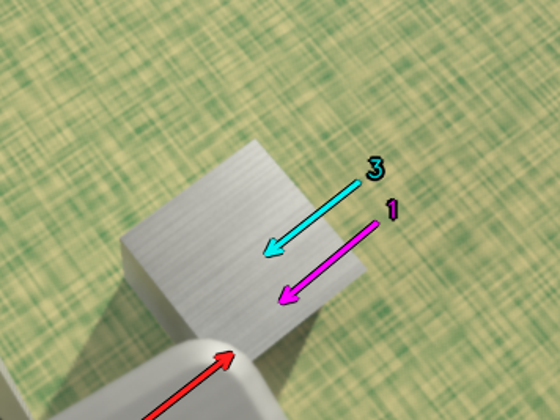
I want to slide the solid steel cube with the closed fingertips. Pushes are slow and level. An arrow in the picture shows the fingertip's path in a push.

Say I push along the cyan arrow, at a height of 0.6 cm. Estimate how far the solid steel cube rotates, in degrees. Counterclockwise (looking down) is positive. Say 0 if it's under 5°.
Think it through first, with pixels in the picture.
The push goes from (358, 182) to (267, 253).
In the picture, it goes mostly left.
The center of mass is at (232, 273). Projected to the push's height, it's at (226, 285).
The push's line passes through the center of mass.
Pushing left, through the center of mass, slides it with almost no turn.
Answer: 0
